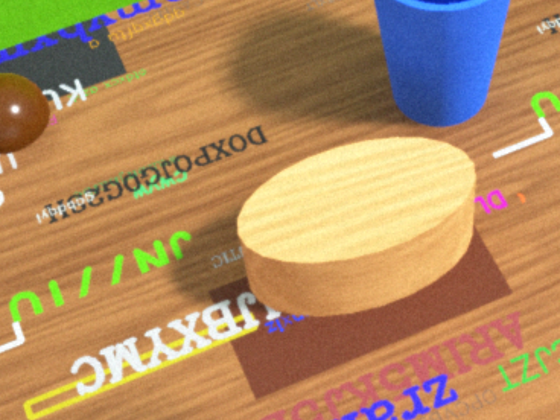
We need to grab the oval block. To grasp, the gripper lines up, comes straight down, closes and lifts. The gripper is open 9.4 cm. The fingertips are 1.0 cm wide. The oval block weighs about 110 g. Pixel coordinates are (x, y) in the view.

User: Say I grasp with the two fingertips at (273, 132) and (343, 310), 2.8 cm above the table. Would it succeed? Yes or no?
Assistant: Yes
